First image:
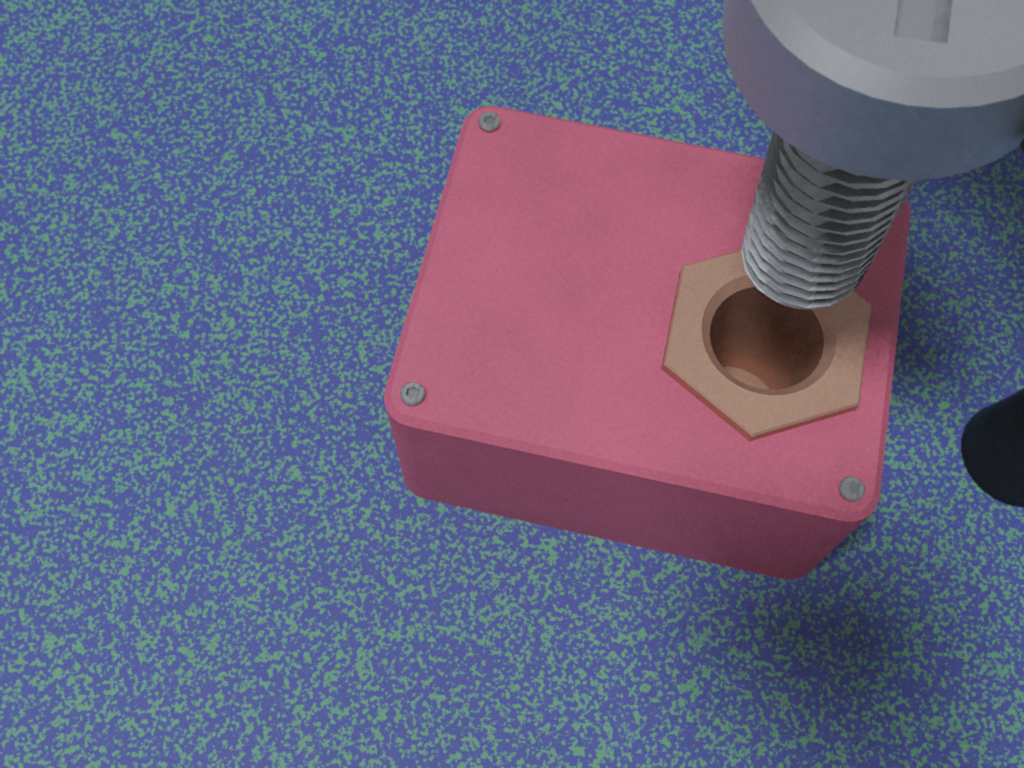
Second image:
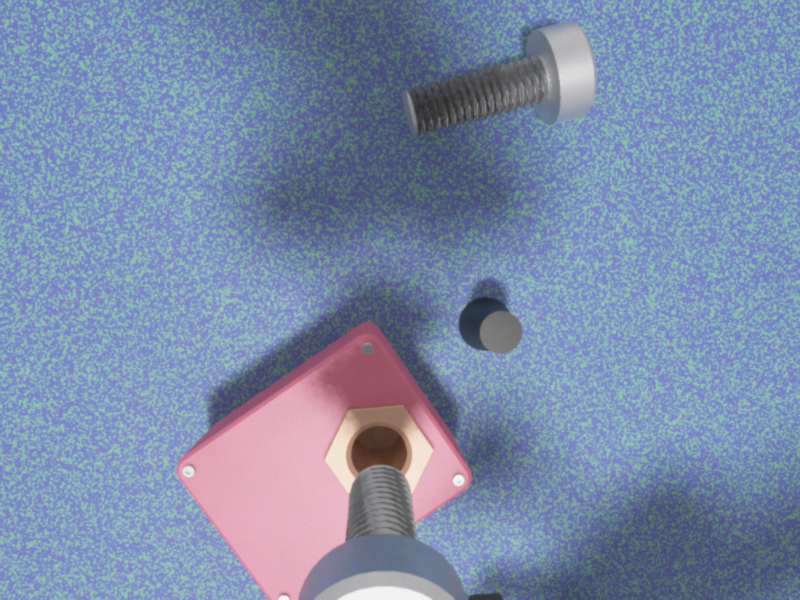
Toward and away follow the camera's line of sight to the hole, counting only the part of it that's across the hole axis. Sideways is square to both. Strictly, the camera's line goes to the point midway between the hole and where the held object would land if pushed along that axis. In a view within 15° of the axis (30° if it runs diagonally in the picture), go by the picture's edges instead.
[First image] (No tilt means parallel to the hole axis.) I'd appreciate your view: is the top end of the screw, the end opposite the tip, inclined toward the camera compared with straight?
Yes
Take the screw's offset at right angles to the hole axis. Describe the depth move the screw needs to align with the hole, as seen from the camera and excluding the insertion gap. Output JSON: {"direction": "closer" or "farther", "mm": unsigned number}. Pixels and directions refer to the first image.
{"direction": "farther", "mm": 2}
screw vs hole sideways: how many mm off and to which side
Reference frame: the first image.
1 mm, left
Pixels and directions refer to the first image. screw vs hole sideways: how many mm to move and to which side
1 mm, right
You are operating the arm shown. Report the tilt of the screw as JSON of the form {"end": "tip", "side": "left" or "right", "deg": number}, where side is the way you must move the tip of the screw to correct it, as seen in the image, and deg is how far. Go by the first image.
{"end": "tip", "side": "left", "deg": 2}
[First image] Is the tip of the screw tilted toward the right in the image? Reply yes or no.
yes
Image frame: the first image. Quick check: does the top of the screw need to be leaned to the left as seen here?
No.
